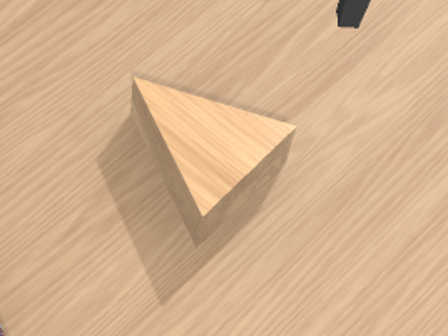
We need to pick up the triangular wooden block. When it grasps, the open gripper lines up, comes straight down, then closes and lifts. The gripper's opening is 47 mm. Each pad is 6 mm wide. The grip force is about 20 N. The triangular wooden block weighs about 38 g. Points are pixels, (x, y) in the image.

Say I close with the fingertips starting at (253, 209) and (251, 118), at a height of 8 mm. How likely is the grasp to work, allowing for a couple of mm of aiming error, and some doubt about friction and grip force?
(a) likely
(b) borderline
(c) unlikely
b
